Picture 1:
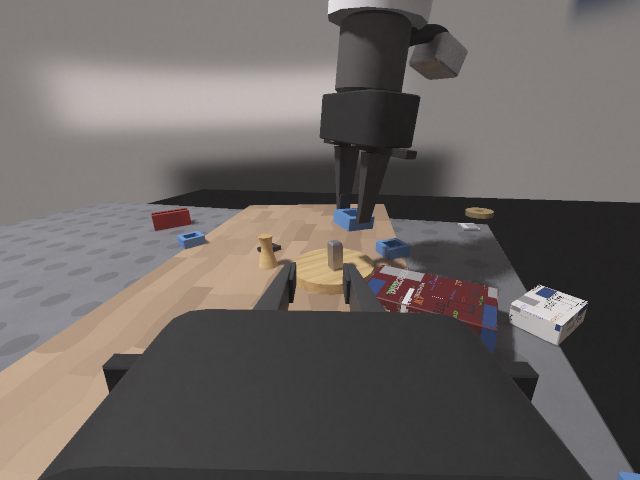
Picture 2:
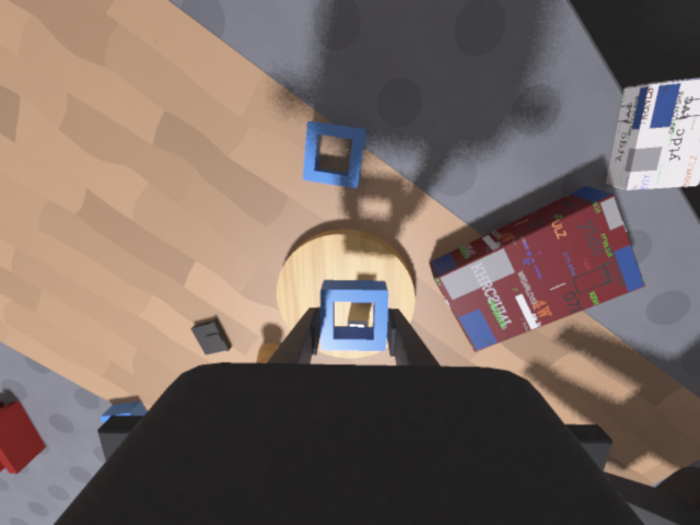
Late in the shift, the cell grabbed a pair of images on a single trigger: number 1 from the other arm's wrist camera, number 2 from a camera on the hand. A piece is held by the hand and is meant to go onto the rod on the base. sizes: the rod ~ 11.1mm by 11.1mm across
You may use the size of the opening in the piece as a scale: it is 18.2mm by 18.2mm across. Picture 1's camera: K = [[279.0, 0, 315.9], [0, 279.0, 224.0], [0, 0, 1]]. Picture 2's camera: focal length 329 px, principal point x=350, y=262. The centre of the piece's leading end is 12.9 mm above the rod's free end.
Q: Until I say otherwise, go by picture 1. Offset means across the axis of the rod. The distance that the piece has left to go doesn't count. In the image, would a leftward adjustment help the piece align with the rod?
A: Yes
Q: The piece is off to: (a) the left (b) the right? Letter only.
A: b
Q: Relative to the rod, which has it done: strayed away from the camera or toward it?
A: away
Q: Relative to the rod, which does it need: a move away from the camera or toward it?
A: toward
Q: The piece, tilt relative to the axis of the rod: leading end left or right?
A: Left
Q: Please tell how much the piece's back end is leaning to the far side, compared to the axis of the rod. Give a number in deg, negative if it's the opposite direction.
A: -2
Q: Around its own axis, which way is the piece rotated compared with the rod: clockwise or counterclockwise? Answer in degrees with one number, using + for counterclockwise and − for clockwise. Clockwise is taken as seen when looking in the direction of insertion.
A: 0
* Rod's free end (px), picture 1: x=334, y=241
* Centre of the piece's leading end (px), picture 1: x=352, y=225
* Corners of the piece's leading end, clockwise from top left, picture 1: x=332, y=221, x=356, y=219, x=373, y=228, x=348, y=231
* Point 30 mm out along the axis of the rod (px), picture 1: x=334, y=211
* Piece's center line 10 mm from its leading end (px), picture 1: x=353, y=215
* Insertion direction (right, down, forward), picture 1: [0.05, 0.95, 0.30]
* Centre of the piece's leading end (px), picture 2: x=353, y=308
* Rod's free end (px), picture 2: x=357, y=331
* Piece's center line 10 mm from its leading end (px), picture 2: x=353, y=318
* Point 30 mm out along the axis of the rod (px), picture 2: x=351, y=369
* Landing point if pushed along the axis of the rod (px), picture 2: x=356, y=296
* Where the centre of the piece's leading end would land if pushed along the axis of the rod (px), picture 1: x=352, y=237
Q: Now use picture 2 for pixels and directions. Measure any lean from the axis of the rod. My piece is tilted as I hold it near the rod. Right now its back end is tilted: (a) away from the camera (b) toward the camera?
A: b
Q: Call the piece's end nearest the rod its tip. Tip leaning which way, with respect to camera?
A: Away from the camera.
